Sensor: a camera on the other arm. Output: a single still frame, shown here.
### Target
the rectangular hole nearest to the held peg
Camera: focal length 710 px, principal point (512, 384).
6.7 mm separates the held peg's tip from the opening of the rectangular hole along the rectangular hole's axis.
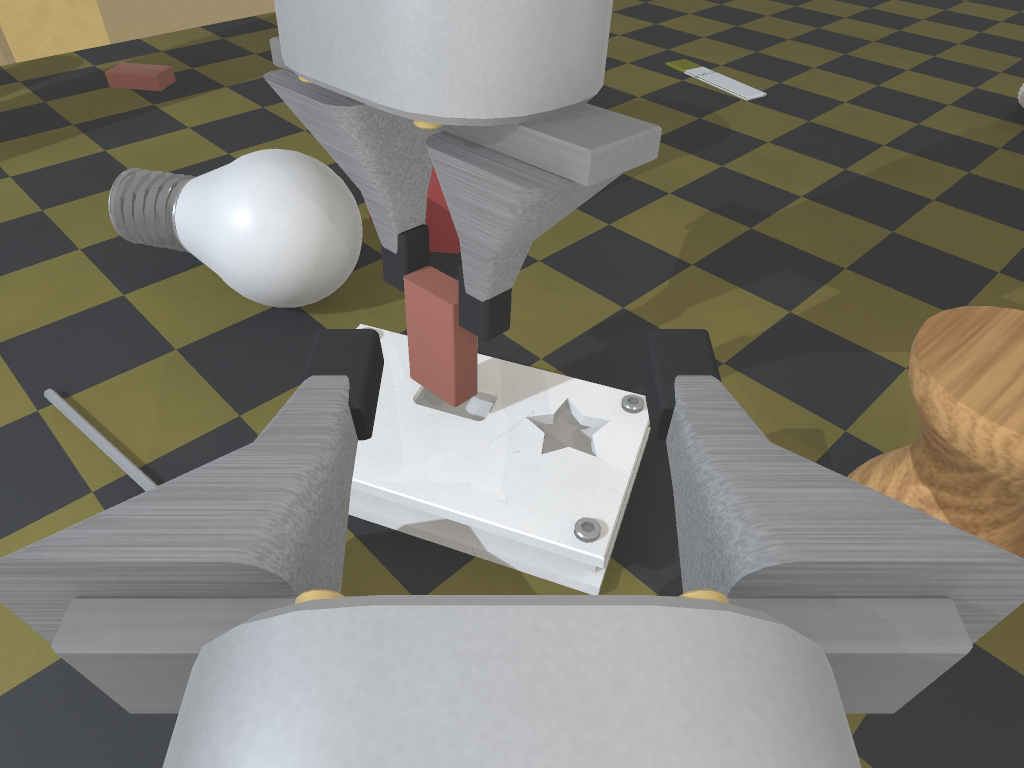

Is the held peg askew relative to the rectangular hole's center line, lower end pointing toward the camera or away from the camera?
Toward

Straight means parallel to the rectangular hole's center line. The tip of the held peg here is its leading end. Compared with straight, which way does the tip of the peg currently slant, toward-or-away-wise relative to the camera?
Toward the camera

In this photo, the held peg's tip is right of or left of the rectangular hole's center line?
Left

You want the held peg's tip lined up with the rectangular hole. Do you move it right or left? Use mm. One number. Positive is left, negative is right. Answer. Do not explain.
-3.0

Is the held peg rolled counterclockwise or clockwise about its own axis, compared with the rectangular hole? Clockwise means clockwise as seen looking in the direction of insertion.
Clockwise

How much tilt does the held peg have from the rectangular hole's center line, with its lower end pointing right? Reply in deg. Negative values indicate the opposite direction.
-1.3

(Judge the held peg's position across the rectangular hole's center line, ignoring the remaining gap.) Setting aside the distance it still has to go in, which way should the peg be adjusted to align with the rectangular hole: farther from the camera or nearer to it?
Farther

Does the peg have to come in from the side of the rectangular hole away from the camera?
No

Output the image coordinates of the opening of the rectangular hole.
(455, 397)

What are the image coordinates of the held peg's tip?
(443, 385)

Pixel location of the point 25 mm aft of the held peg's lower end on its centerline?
(440, 302)

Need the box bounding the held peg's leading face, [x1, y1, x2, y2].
[409, 364, 478, 407]

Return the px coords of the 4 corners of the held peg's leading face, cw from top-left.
(409, 377), (433, 364), (478, 393), (454, 407)

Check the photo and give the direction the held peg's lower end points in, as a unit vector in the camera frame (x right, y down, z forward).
[-0.03, 0.79, 0.62]

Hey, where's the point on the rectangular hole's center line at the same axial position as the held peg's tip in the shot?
(454, 379)

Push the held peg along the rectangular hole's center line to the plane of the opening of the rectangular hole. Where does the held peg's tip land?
(444, 403)

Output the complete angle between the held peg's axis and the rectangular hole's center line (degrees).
3.9°
